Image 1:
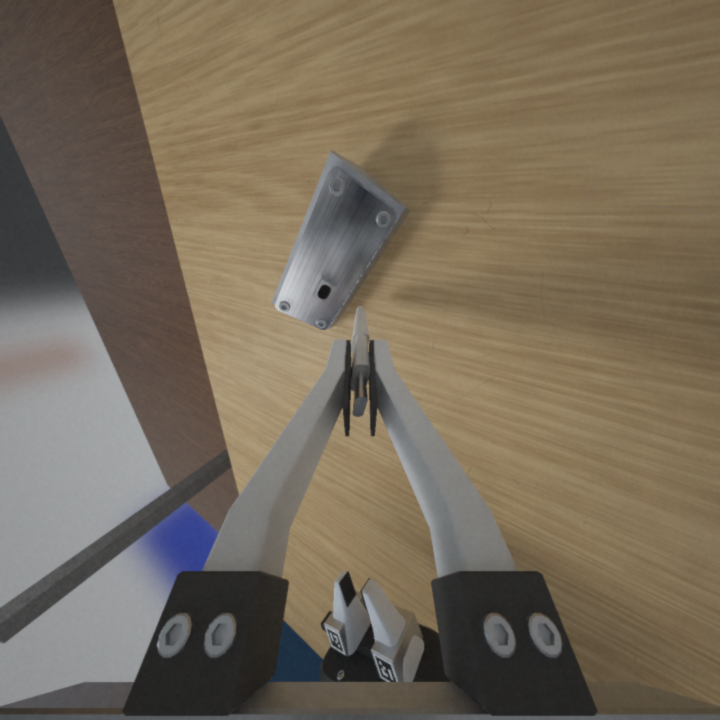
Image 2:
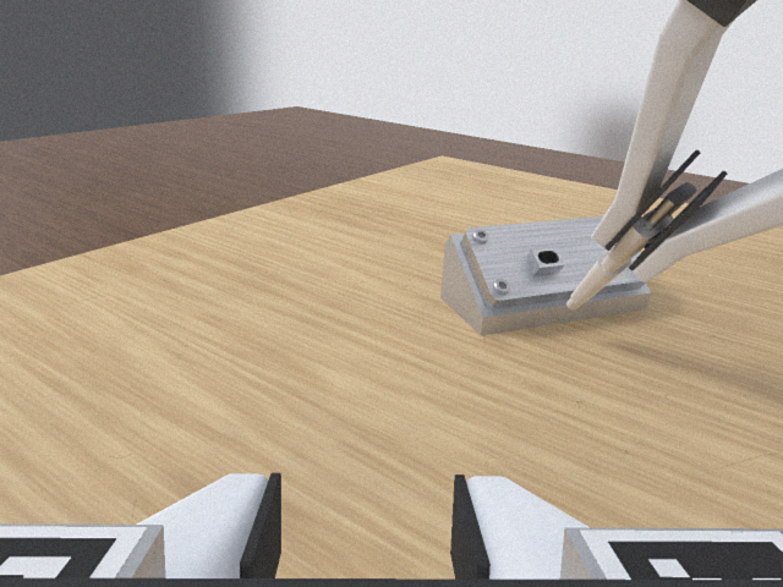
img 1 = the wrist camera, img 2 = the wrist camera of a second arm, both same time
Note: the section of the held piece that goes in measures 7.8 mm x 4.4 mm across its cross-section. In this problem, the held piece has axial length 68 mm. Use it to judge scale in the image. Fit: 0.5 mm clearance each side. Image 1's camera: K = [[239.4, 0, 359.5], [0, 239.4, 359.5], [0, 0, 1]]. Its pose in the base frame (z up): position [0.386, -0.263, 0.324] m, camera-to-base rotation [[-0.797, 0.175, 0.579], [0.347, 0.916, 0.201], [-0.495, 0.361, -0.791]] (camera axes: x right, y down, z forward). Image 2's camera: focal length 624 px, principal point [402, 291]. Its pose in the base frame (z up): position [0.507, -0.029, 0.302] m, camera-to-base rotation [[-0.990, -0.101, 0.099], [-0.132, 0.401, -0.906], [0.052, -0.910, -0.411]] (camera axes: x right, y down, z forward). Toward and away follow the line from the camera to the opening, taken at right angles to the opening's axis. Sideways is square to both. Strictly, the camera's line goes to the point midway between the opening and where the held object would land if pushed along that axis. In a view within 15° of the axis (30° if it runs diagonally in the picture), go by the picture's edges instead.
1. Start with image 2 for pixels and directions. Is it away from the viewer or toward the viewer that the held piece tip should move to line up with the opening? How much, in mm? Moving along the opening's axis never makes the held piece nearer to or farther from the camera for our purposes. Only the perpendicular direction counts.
12.3 mm away

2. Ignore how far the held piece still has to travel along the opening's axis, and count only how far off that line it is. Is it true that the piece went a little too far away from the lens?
No
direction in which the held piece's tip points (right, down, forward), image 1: [0.00, -0.70, 0.71]
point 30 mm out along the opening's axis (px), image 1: [317, 323]
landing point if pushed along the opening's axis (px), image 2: [572, 305]
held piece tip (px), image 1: [359, 311]
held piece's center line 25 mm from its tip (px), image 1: [359, 337]
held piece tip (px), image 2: [573, 303]
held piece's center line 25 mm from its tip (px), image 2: [607, 269]
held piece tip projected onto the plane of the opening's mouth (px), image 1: [359, 309]

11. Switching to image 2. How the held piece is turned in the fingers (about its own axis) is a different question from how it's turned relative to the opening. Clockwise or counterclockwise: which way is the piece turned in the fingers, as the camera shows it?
clockwise

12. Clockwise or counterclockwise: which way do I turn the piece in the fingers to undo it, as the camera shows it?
counterclockwise

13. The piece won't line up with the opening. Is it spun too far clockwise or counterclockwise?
It's spun 21.9° too far counterclockwise.

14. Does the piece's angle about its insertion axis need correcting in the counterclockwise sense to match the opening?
No.
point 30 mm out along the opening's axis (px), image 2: [584, 212]
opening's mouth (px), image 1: [324, 292]

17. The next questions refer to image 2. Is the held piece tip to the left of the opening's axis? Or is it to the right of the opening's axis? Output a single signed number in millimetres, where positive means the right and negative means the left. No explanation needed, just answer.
20.0
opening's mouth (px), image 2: [548, 257]

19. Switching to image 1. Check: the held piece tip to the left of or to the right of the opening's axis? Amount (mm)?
21.7 mm right

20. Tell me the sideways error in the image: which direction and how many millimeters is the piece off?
Right, 21.7 mm
